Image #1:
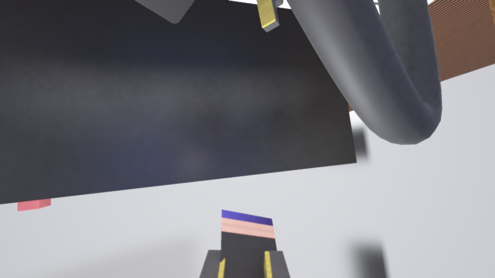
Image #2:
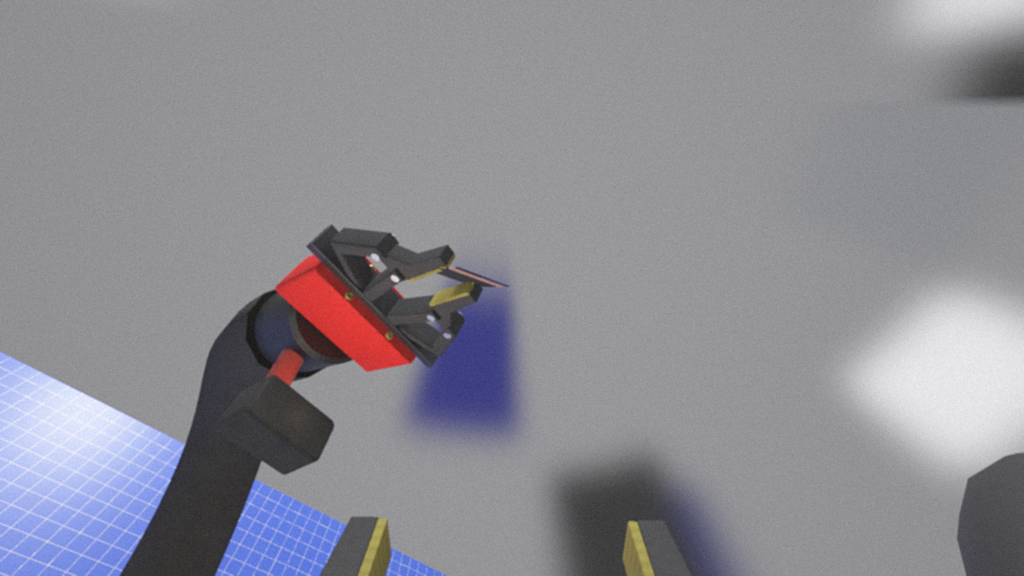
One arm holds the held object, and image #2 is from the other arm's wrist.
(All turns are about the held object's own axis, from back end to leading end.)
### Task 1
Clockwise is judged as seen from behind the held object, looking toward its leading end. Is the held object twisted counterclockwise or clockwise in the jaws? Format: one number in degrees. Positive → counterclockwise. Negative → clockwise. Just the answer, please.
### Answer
-29
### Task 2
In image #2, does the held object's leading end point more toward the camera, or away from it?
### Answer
toward
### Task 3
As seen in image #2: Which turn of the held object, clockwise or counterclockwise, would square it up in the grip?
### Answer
clockwise
